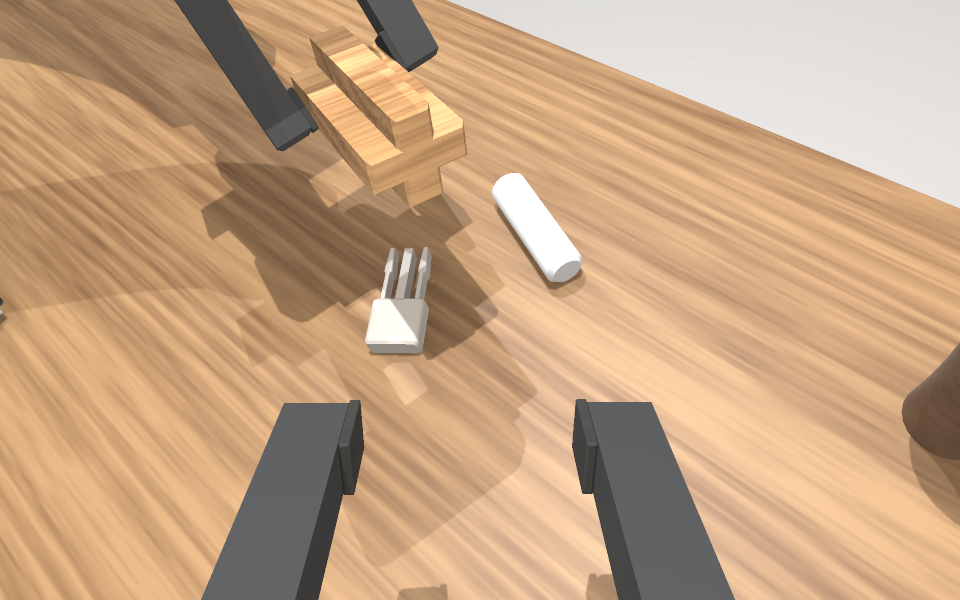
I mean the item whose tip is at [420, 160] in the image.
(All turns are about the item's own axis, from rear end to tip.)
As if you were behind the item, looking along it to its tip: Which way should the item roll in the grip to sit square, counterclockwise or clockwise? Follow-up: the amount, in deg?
clockwise, 11°
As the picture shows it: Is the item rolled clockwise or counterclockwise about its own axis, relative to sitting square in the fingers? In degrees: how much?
clockwise, 11°
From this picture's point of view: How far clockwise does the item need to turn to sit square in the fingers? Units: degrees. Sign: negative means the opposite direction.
-11
